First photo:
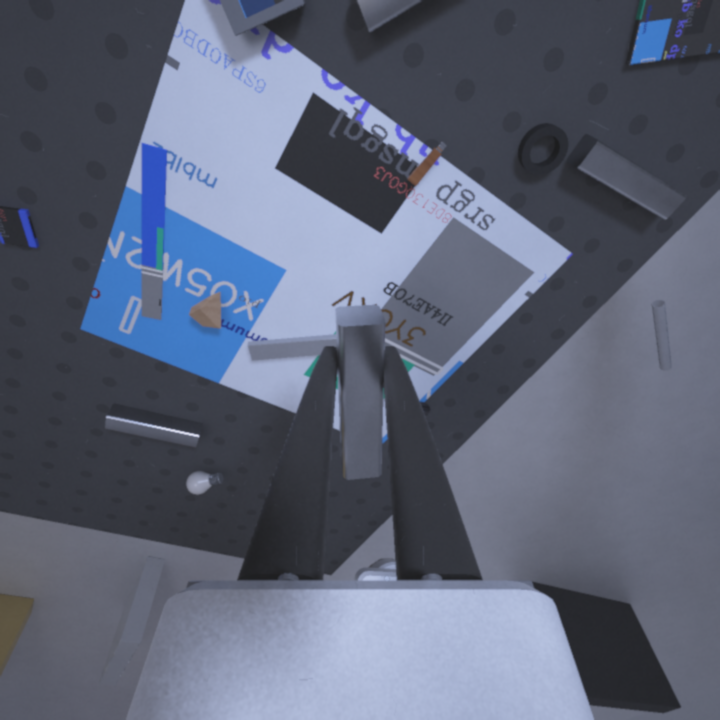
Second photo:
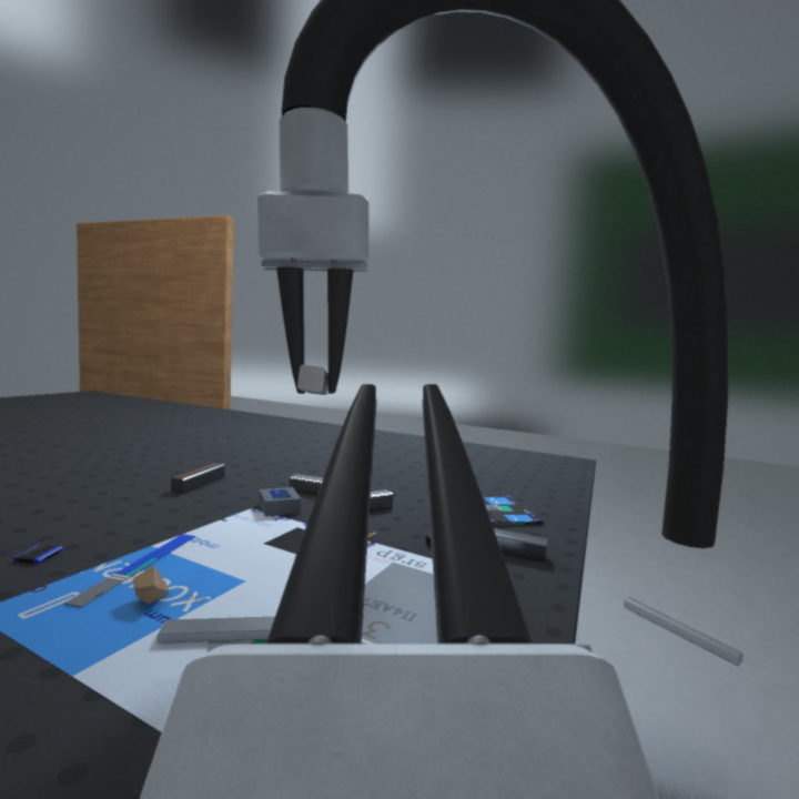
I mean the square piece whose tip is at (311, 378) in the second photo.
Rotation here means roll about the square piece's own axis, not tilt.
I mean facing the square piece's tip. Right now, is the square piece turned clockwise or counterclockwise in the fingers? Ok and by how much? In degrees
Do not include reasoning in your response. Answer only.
7 degrees clockwise
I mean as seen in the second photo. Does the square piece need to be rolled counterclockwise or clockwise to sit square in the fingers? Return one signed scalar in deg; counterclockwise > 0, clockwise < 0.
7
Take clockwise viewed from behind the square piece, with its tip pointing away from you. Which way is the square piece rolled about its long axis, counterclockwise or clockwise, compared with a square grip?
counterclockwise
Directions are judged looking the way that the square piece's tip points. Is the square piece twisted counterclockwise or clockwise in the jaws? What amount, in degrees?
7 degrees counterclockwise
